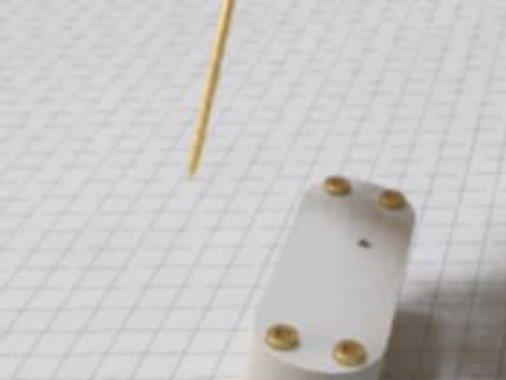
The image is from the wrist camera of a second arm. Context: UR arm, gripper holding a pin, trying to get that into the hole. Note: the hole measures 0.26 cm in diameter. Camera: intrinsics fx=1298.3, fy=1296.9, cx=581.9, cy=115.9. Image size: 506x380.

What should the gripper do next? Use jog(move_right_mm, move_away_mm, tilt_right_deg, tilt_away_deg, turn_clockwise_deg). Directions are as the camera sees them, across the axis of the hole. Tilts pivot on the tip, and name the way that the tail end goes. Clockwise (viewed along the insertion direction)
jog(32.4, 0.0, -2, -16, 0)

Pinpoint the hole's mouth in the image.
(365, 243)

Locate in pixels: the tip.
(189, 180)

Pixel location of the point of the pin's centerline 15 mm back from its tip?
(207, 99)

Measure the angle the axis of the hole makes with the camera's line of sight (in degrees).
57

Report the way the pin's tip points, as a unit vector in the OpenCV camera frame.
[-0.26, 0.95, 0.17]

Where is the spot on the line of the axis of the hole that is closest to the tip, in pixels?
(372, 213)

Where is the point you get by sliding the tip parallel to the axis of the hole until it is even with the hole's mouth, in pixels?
(184, 211)

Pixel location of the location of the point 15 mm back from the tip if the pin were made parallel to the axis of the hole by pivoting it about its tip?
(201, 106)
